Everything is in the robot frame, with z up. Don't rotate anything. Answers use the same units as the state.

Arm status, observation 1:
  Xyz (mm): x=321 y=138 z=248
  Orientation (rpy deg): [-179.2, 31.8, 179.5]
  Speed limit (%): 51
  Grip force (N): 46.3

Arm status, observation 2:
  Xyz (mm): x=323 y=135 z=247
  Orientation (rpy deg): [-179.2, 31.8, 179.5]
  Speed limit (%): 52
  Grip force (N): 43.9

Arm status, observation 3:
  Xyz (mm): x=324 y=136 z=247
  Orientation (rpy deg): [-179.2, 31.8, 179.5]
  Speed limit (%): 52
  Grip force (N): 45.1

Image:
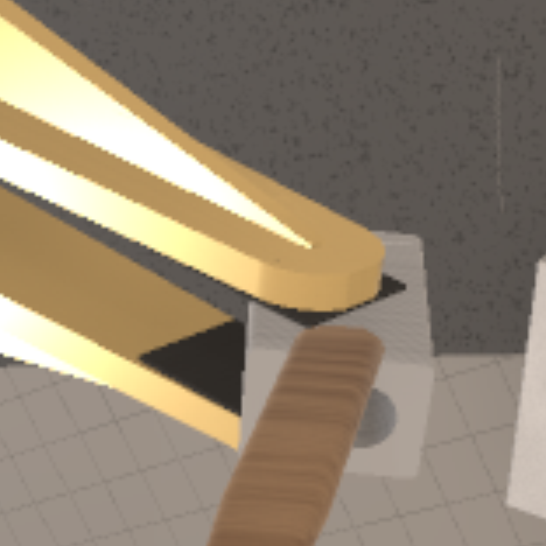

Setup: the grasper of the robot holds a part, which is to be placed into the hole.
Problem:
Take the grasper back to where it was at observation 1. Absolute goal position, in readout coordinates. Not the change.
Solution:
x=321 y=138 z=248
